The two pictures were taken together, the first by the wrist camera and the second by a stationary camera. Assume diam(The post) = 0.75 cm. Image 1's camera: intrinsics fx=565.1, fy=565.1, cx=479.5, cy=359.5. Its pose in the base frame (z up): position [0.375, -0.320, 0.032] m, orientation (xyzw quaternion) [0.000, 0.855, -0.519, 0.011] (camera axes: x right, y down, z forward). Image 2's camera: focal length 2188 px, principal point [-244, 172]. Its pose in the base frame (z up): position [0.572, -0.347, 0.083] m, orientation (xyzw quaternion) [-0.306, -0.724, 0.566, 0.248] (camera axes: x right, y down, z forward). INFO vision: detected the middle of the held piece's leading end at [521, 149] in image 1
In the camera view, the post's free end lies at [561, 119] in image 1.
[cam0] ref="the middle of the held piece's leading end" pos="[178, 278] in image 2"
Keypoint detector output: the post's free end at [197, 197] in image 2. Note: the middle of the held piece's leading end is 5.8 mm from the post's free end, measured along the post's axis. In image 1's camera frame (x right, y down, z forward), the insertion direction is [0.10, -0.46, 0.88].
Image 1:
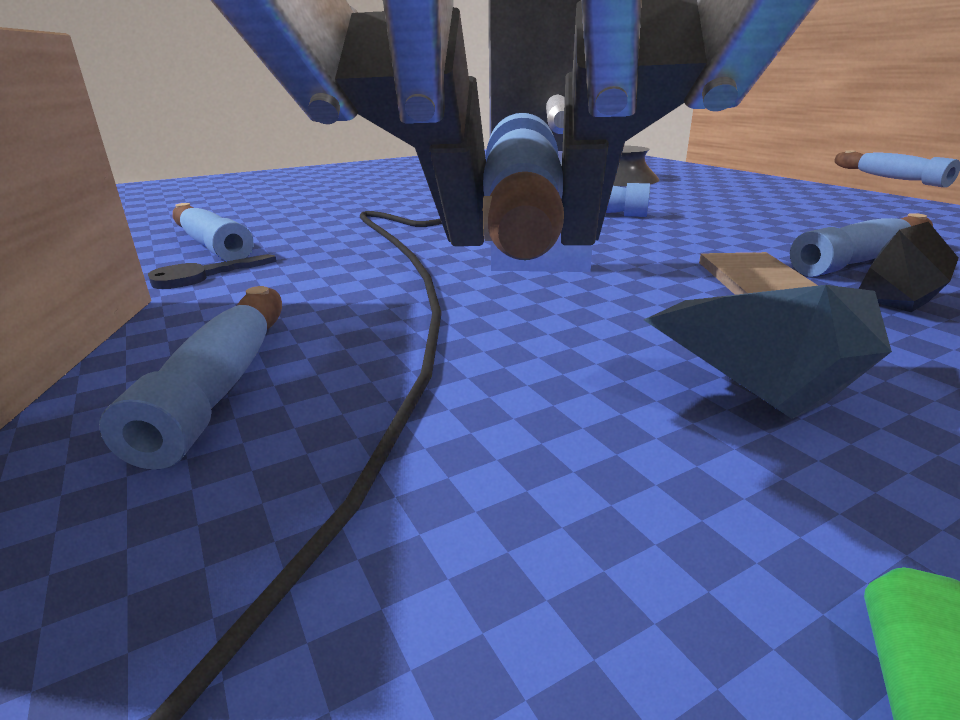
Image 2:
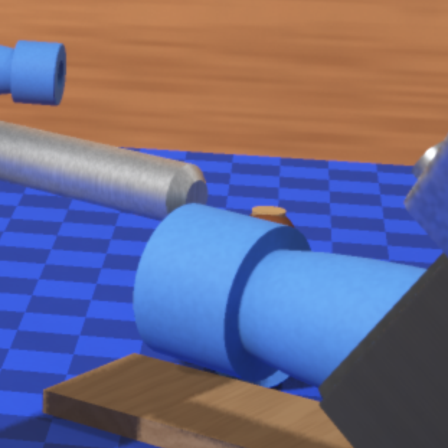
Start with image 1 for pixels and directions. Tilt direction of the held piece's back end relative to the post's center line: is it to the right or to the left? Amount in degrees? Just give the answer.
2° right

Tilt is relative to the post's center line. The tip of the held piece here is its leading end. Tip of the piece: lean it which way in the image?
Right

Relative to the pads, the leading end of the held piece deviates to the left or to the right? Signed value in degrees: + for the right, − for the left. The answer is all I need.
-3

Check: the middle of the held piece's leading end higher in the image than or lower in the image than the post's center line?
lower

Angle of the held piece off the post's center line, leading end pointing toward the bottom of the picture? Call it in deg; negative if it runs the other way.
-1
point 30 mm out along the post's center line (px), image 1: [566, 131]
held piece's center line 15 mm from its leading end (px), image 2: [292, 310]
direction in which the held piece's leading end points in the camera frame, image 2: [-0.69, -0.20, 0.70]
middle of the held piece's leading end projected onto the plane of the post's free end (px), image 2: [138, 267]
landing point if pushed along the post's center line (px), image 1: [522, 146]

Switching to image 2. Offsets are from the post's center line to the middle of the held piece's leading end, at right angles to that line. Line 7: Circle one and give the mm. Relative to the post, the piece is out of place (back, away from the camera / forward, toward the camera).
Forward, toward the camera, 7.7 mm

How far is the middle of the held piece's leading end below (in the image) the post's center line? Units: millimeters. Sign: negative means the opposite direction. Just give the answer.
9.5

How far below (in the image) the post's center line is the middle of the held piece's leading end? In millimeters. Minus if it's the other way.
9.5
